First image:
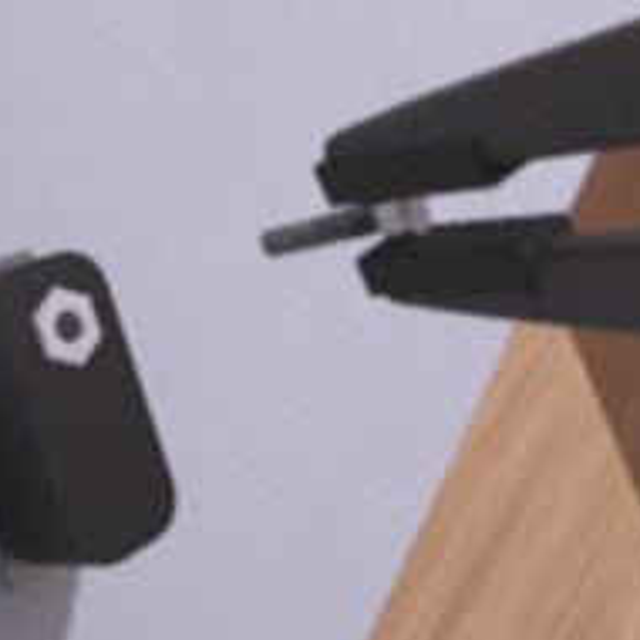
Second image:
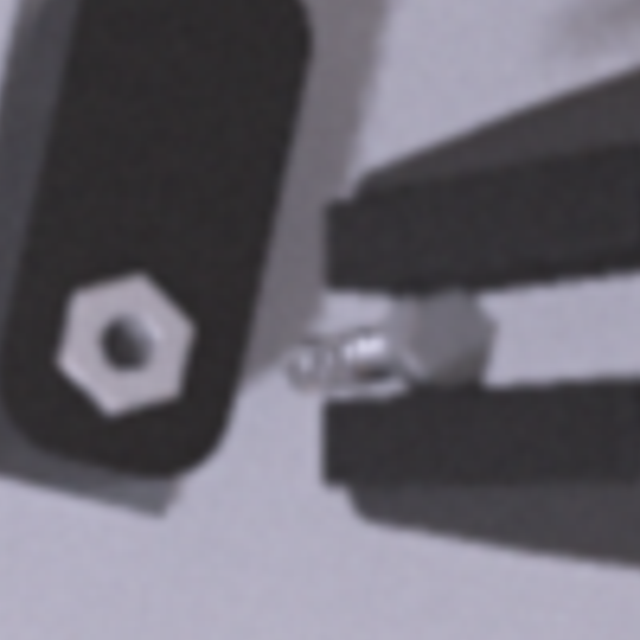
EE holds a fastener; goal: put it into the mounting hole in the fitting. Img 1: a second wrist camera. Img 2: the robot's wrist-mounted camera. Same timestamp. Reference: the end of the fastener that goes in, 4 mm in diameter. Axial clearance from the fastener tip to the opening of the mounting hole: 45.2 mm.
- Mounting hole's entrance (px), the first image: [69, 326]
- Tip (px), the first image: [269, 243]
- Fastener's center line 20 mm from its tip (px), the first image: [390, 215]
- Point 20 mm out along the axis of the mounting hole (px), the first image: [155, 309]
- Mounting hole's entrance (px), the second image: [129, 343]
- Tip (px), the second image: [306, 368]
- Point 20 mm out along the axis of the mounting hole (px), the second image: [202, 322]
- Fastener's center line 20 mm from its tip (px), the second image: [425, 344]
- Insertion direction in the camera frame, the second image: [-0.38, -0.01, 0.92]
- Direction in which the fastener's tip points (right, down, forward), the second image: [-0.38, -0.01, 0.92]
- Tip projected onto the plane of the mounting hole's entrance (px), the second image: [118, 404]
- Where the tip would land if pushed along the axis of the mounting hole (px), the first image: [56, 293]
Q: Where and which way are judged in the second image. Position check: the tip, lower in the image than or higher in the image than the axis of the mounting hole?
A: Lower
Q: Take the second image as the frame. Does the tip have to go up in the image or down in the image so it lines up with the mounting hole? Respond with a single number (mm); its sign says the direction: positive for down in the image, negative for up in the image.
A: -5.2
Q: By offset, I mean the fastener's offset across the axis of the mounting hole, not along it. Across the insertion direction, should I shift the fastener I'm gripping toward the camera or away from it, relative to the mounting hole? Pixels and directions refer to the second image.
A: I should shift it away from the camera.
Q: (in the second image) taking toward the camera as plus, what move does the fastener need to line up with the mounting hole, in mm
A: -2.3 mm
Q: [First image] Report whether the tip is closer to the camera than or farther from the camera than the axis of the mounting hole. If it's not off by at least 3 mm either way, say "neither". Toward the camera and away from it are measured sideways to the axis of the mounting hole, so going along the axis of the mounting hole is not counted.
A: neither
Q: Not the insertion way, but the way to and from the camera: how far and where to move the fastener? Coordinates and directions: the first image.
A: 1.0 mm farther from the camera
